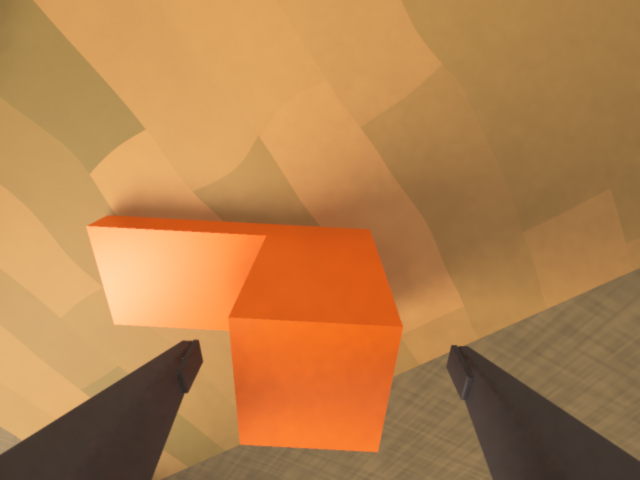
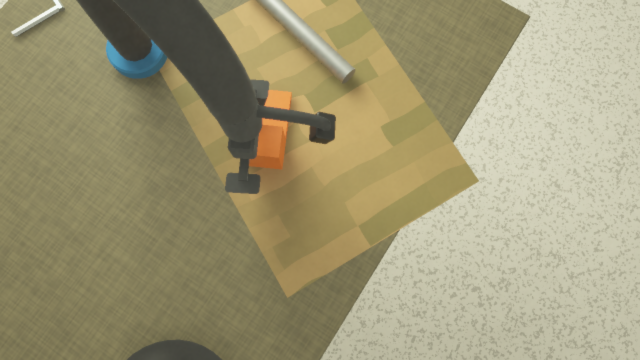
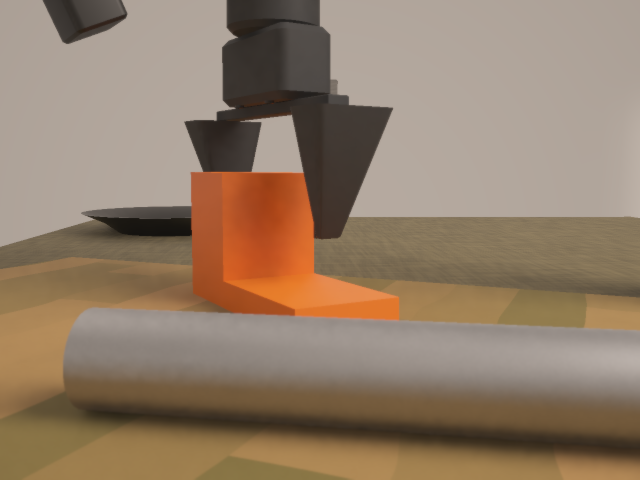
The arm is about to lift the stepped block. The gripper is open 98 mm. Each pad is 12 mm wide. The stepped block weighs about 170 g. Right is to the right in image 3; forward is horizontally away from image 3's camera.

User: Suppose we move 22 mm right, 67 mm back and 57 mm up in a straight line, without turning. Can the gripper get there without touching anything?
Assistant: No
